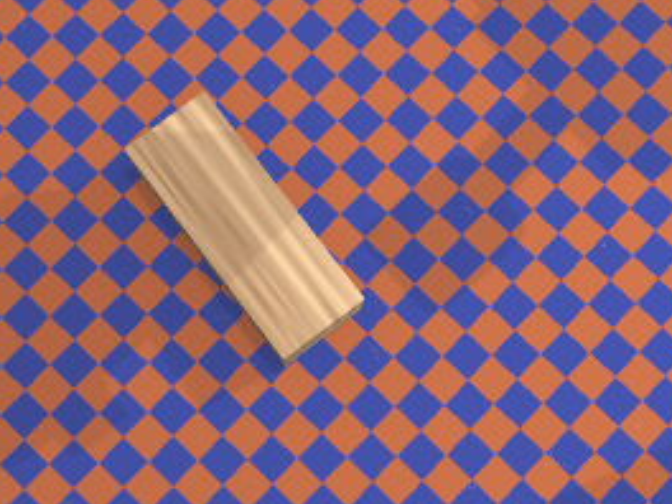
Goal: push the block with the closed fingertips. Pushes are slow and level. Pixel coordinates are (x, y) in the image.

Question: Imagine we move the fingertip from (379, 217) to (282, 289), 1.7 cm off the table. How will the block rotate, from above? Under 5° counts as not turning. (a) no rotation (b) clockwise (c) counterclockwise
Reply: b

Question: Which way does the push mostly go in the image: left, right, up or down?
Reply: left
